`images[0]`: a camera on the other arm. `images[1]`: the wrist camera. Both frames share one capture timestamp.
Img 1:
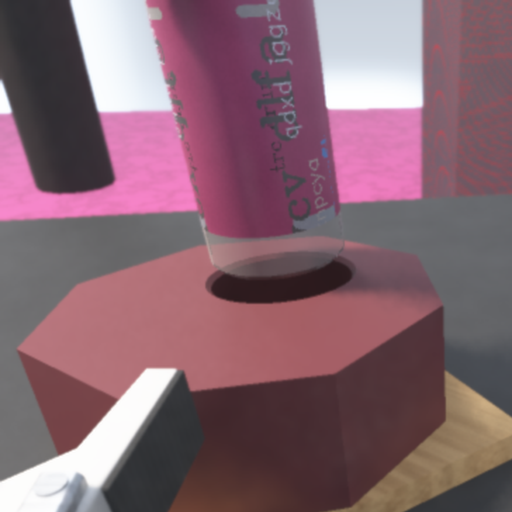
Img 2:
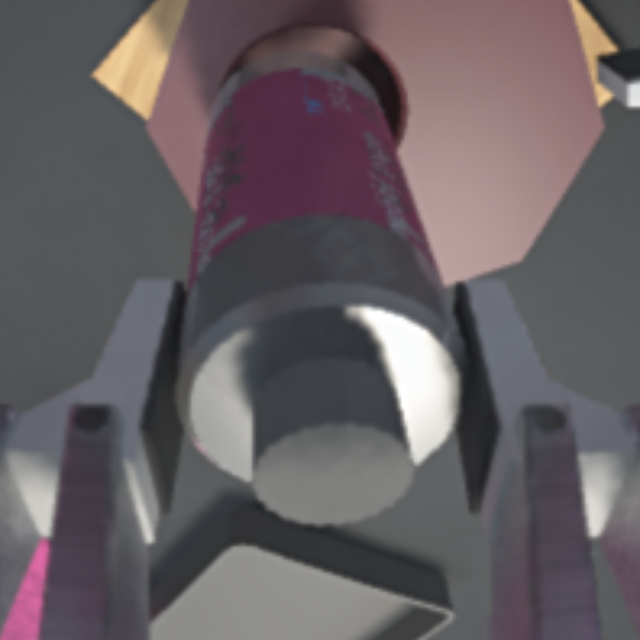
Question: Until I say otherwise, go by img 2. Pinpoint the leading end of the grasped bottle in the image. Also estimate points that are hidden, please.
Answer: (295, 130)
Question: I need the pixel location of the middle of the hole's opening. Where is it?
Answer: (312, 114)
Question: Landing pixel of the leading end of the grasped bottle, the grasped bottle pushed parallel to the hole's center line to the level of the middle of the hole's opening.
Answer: (296, 120)
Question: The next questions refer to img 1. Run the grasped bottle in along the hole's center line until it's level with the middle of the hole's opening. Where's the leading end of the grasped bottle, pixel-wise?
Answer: (282, 270)
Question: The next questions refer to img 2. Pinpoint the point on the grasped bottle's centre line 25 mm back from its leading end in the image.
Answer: (301, 180)
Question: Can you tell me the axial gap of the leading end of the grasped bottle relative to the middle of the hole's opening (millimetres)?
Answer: 5.3
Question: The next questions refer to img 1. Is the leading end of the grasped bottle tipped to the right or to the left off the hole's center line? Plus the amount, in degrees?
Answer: 2 deg right
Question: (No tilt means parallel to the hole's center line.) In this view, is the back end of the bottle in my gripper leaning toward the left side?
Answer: Yes
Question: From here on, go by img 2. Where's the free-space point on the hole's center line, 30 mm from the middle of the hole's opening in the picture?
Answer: (311, 172)
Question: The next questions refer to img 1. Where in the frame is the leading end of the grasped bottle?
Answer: (280, 254)
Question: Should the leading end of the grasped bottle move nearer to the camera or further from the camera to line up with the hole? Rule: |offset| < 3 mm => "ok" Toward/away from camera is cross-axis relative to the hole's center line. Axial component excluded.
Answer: Nearer
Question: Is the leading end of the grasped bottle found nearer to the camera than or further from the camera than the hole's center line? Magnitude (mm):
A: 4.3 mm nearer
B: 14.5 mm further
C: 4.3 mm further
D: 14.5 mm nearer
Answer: C
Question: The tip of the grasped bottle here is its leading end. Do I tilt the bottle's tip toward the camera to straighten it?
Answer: Yes.
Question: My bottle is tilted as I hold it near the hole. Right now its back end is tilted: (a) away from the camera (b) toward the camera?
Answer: b
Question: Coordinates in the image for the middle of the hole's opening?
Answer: (282, 274)
